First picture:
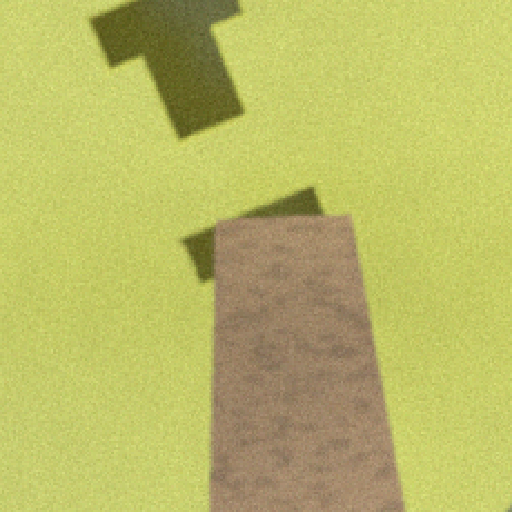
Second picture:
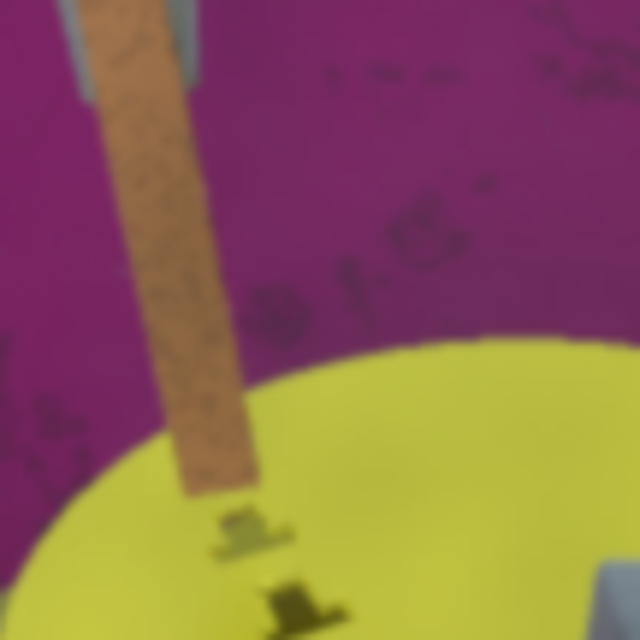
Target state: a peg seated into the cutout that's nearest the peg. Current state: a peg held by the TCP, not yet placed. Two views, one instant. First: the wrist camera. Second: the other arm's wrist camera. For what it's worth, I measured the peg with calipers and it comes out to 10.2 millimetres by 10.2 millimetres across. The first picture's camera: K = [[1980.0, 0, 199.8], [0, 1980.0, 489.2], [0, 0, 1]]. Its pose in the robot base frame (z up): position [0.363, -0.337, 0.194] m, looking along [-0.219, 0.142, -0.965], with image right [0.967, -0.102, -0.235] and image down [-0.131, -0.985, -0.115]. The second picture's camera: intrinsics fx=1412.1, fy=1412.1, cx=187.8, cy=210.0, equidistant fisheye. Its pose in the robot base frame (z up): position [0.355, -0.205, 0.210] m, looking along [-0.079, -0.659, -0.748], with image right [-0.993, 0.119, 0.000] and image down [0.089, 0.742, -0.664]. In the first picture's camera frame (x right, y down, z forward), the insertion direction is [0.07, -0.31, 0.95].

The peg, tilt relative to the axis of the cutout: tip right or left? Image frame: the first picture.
Left
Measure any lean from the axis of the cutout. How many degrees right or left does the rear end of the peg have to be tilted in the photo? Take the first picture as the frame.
3° left.
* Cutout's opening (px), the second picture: x=245, y=529
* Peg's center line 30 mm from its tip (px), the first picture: x=297, y=438
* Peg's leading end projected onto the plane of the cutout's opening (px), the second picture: x=234, y=539
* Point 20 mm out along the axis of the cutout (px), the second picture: x=225, y=407
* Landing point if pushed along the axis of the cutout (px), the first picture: x=289, y=253
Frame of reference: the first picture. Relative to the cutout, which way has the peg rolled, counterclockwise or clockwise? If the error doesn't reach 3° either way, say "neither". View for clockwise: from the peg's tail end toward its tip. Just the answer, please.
Clockwise
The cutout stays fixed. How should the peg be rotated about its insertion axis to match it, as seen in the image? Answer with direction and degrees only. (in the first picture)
counterclockwise 20 degrees
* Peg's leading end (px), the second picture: x=224, y=475
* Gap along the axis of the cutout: 10.8 mm
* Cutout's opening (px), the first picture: x=273, y=279
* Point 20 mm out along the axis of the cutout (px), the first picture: x=263, y=337
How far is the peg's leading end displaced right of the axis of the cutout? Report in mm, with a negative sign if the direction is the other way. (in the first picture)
1.3
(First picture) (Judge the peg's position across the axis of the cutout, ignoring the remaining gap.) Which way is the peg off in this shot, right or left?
It's off to the right.
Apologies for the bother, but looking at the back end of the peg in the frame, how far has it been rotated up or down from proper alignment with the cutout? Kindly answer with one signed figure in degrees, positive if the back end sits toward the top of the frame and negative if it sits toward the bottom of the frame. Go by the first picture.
-7°
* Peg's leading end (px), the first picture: x=285, y=281
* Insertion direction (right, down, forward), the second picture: [0.15, 0.91, 0.39]
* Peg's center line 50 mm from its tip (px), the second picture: x=147, y=112
